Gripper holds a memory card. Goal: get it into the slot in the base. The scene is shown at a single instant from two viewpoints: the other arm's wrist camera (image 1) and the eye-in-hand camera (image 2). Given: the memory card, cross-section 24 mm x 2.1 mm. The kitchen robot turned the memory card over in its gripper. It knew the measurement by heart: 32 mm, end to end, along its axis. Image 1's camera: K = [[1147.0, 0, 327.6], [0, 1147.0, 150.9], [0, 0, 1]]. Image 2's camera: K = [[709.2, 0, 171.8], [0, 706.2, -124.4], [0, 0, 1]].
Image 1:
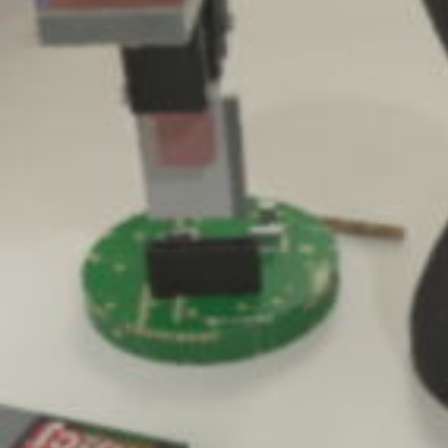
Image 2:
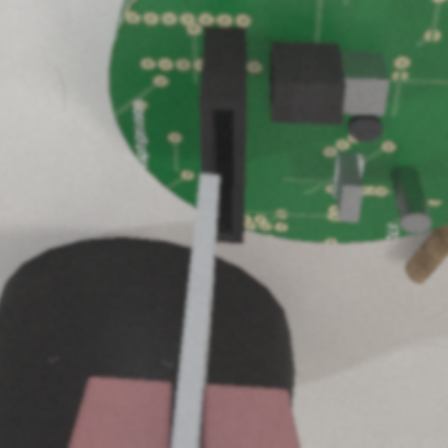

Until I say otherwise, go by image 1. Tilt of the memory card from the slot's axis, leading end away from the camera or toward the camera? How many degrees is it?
Away, 2°

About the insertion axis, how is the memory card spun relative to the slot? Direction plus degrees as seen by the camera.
CW 2°

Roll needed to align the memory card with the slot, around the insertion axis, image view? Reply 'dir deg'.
ccw 2

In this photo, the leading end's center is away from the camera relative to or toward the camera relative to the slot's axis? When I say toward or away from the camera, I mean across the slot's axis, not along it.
Toward

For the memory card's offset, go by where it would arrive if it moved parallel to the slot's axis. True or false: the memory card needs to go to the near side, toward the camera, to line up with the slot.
False

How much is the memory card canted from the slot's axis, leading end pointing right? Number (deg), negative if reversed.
0

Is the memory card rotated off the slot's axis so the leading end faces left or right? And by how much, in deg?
0°
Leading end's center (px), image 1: (198, 216)
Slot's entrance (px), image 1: (202, 243)
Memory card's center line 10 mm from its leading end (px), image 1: (194, 180)
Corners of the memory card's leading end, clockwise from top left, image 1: (149, 214), (249, 212), (248, 217), (148, 219)
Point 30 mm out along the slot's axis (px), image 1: (191, 133)
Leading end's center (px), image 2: (206, 239)
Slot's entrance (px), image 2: (223, 177)
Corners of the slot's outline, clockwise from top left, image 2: (212, 111), (233, 111), (232, 236), (214, 235)
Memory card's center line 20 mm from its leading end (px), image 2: (189, 431)
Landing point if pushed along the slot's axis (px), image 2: (209, 177)
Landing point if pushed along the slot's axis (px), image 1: (201, 247)
